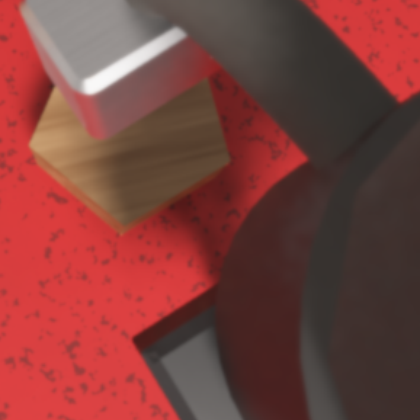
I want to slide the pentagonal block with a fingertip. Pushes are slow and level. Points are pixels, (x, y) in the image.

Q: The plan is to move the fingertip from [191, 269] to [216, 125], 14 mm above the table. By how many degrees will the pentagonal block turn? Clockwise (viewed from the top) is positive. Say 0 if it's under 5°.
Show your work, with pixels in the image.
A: In the image, it goes mostly up.
The center of mass is at [129, 133].
The push's line passes right of the center of mass.
Pushing up, right of the center of mass, turns it counterclockwise.
Answer: -30
